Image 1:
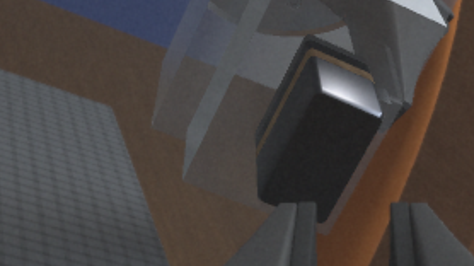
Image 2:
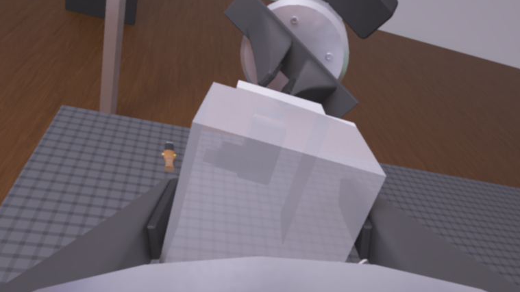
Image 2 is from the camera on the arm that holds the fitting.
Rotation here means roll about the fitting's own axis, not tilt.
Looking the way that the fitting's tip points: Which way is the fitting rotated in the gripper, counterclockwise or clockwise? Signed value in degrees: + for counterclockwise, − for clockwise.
-16
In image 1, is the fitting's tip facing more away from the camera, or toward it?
Toward
